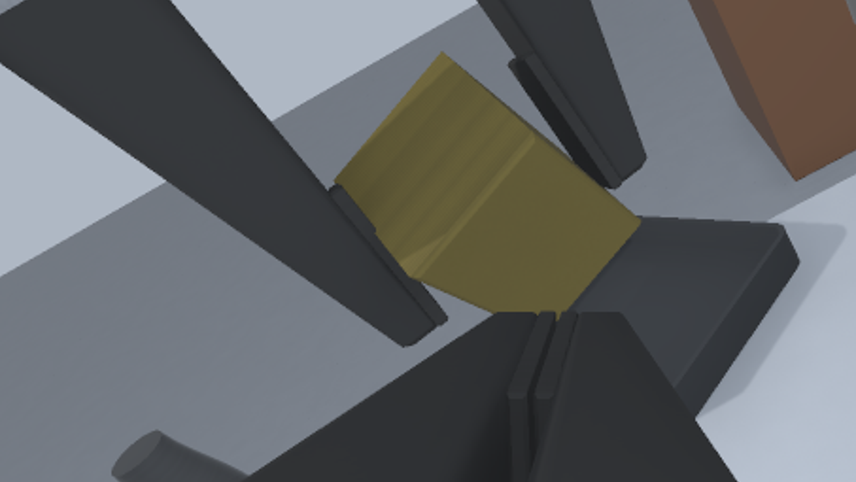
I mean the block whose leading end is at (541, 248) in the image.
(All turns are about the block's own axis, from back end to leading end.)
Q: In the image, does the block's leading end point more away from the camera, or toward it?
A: Toward

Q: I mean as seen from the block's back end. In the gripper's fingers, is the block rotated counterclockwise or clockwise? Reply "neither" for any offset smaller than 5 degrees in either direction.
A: Clockwise
